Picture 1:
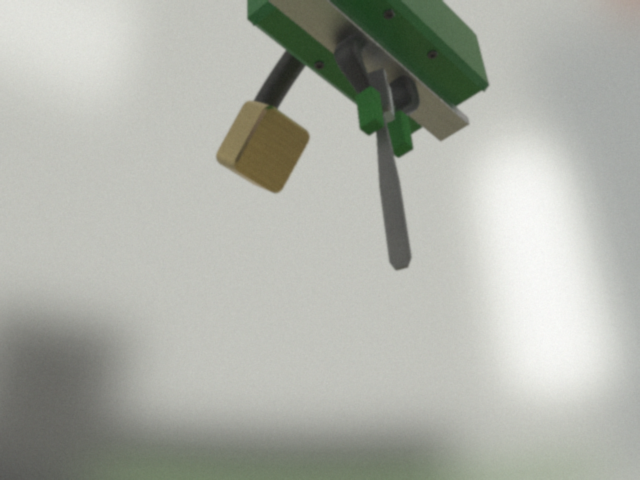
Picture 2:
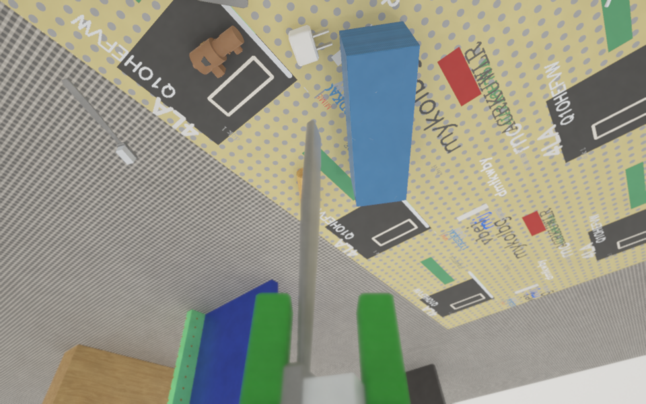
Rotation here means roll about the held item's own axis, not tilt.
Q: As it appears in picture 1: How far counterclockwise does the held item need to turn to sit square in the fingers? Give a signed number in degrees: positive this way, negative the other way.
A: 20

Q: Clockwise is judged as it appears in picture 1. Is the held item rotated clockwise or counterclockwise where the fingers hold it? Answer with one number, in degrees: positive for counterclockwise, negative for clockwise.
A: -20

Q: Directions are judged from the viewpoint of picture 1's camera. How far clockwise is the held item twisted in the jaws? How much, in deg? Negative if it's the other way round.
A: 20
